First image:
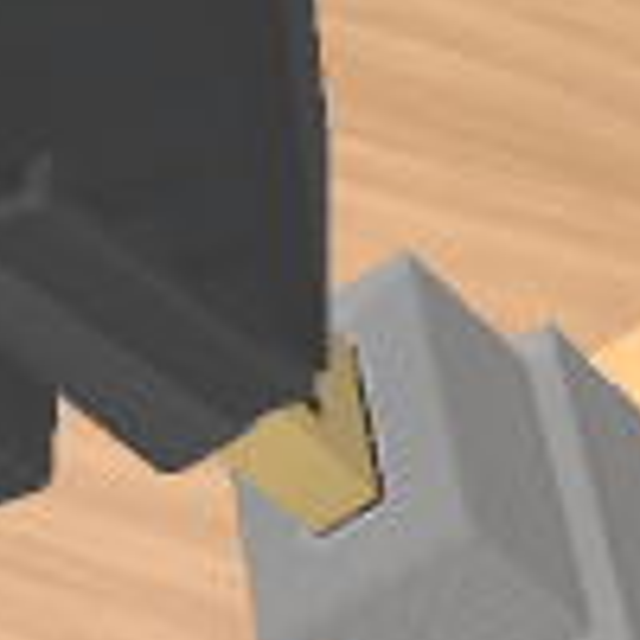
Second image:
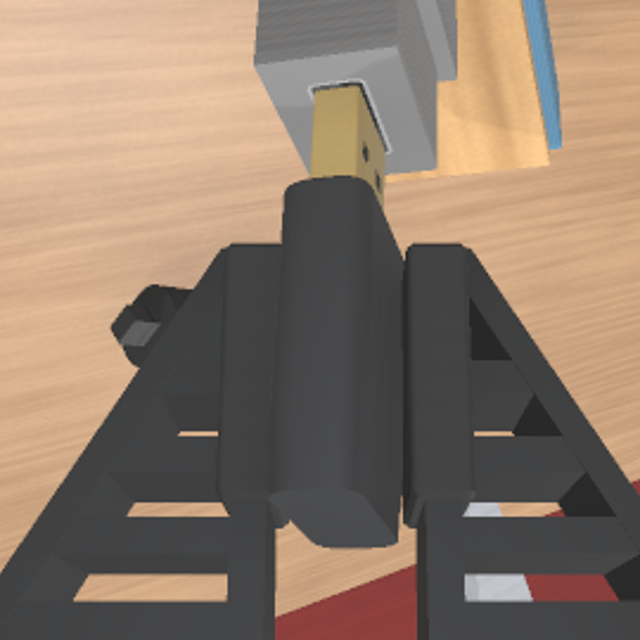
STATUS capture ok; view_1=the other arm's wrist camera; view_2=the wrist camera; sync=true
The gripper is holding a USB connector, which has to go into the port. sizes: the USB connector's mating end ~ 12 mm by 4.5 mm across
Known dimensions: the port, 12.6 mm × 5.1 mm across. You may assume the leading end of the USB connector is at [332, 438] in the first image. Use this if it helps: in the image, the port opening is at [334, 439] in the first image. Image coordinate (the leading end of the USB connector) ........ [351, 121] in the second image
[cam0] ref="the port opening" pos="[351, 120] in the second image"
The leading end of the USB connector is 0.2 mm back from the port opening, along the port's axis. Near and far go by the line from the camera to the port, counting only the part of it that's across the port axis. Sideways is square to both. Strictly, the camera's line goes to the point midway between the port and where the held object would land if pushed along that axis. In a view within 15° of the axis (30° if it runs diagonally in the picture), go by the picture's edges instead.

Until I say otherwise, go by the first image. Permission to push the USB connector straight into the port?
Yes. It's lined up and straight, so slide it straight in.
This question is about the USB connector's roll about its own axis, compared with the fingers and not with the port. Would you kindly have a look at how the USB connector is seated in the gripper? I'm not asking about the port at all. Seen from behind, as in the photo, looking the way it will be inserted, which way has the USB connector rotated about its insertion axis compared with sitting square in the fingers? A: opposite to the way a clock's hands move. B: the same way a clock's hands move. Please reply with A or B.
A
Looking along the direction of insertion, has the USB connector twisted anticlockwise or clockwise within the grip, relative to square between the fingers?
anticlockwise
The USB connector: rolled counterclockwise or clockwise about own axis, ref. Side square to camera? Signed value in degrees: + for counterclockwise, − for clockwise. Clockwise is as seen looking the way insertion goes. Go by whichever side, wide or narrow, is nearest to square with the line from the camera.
-28
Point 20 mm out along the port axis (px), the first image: [112, 252]
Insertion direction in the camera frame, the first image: [0.48, 0.57, 0.66]
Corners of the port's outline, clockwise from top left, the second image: [309, 86], [361, 80], [389, 151], [342, 157]
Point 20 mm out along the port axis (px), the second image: [345, 298]
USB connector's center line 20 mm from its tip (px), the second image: [344, 300]
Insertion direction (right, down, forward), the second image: [0.03, -0.88, 0.47]
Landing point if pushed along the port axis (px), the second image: [351, 120]
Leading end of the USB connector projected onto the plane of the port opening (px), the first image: [334, 439]
